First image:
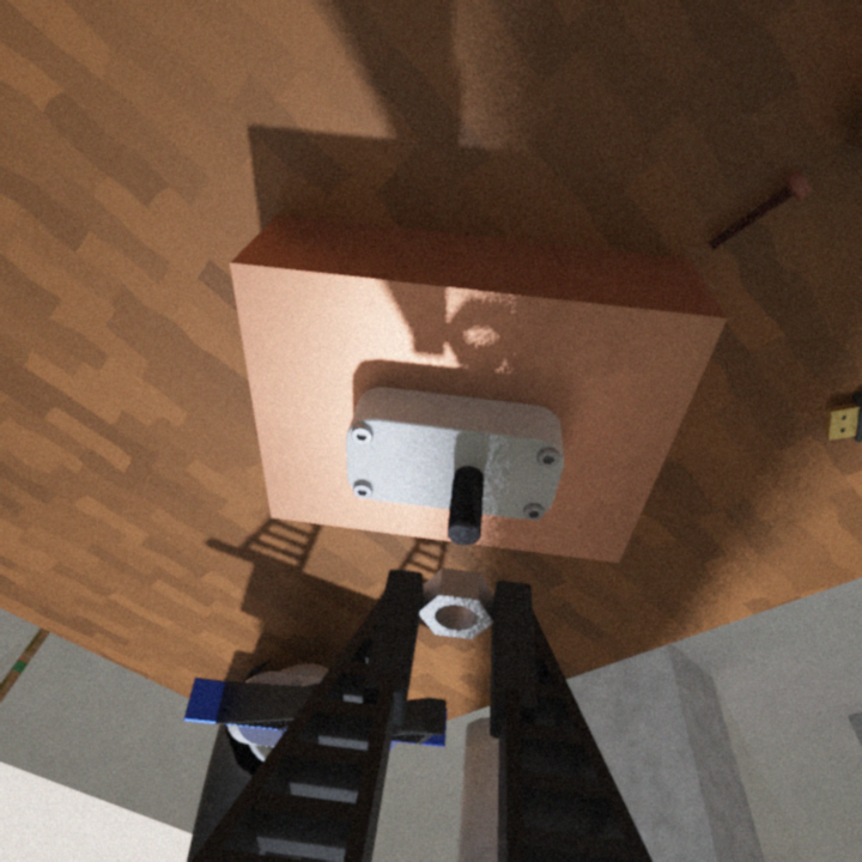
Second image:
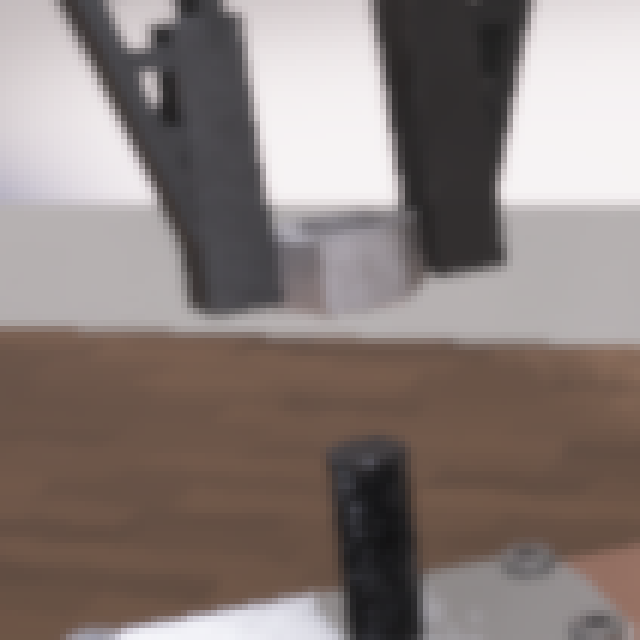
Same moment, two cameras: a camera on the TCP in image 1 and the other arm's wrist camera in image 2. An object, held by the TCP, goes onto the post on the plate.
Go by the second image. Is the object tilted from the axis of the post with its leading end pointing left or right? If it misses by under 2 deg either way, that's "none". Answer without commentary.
none
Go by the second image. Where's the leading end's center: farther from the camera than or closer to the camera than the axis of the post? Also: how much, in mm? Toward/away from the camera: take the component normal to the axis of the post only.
0 mm
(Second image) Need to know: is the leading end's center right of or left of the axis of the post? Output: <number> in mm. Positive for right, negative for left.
0
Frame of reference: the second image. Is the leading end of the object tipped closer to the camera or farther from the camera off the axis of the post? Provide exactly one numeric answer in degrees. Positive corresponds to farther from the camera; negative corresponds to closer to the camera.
-2
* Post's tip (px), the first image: (463, 534)
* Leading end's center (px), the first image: (458, 589)
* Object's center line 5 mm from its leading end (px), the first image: (456, 605)
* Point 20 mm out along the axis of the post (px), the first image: (458, 595)
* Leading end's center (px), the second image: (349, 297)
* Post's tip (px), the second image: (366, 448)
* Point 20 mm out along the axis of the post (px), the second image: (349, 283)
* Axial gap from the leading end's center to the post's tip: 18 mm
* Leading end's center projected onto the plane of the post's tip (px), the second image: (365, 448)
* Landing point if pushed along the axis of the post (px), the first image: (463, 534)
